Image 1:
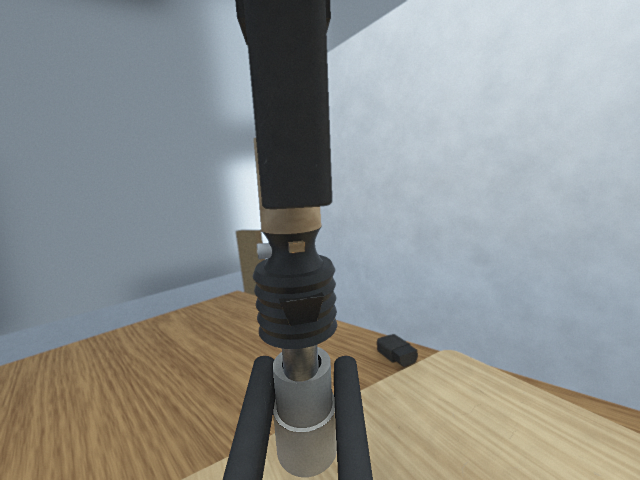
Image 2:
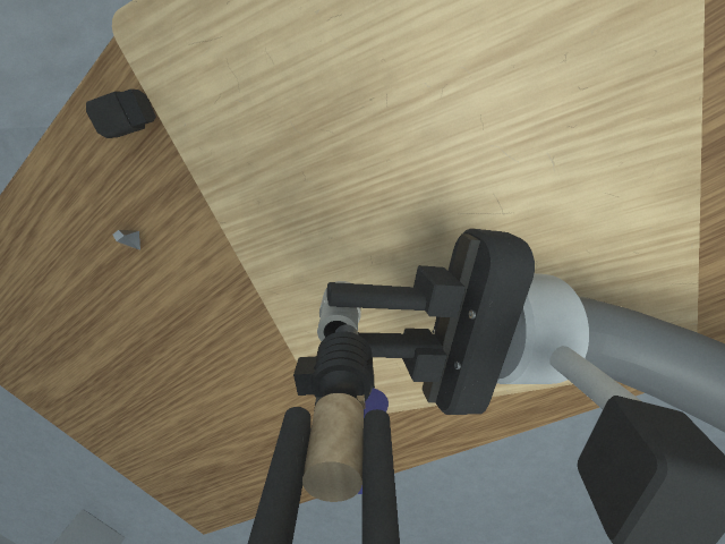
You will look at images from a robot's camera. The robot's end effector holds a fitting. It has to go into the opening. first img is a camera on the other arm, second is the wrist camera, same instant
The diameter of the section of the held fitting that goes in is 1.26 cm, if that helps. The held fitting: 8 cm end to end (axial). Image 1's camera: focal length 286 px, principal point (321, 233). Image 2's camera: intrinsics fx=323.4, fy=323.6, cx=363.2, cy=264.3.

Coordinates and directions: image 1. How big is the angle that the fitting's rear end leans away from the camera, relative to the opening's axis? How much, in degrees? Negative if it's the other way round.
0.0

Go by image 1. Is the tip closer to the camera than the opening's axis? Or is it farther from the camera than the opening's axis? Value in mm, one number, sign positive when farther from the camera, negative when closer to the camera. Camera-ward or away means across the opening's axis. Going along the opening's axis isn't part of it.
-5.1

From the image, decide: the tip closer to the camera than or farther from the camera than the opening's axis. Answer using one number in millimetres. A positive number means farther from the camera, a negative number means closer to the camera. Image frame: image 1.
-5.1

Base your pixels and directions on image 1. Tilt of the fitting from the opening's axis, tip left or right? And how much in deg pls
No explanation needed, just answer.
0.0°

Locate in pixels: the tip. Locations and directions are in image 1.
(301, 369)

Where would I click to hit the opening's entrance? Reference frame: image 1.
(301, 362)

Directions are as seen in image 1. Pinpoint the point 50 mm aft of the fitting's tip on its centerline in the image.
(291, 234)

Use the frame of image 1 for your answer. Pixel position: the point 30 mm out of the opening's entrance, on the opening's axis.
(296, 288)

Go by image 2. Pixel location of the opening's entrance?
(337, 332)

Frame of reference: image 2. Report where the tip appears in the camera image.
(346, 334)

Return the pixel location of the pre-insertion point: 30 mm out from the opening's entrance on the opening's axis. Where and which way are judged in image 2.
(331, 370)

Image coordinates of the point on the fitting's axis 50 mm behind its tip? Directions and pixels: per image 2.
(339, 407)

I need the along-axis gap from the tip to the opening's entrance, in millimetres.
0.8 mm

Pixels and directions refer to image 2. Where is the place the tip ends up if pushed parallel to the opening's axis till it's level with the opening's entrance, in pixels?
(346, 333)

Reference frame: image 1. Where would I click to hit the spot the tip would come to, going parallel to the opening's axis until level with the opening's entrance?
(301, 371)

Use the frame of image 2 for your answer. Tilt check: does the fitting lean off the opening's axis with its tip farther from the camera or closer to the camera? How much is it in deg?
0.0°
